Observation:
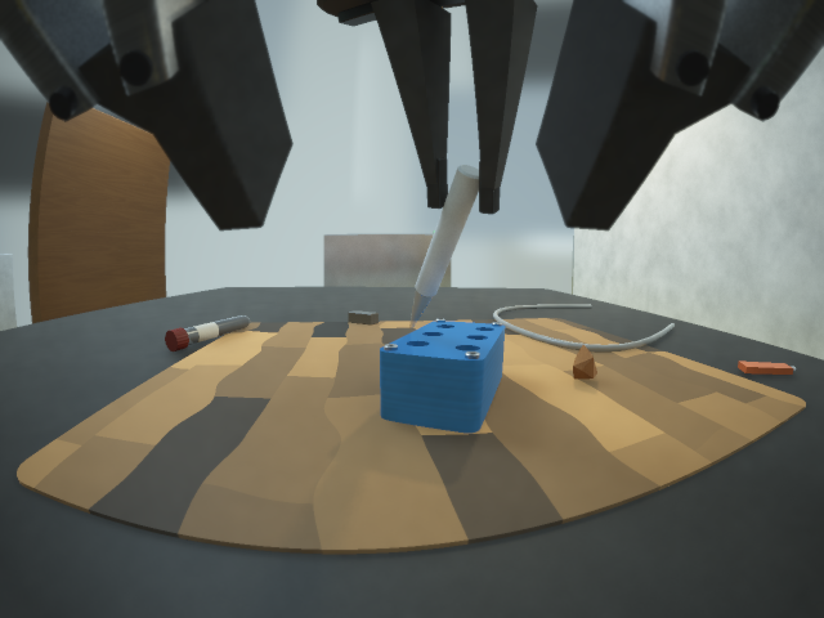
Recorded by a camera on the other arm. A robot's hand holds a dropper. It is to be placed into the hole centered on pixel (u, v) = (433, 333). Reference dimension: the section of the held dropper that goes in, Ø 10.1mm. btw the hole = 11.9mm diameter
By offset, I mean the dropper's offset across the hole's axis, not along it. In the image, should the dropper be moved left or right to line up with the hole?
Right

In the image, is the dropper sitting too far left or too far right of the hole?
Left

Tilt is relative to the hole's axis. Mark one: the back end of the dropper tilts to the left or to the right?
right

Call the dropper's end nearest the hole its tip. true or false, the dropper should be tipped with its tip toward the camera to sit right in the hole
true

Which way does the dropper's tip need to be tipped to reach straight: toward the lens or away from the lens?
Toward the lens, by 38°.

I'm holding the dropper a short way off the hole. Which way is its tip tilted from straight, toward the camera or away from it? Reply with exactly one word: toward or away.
away
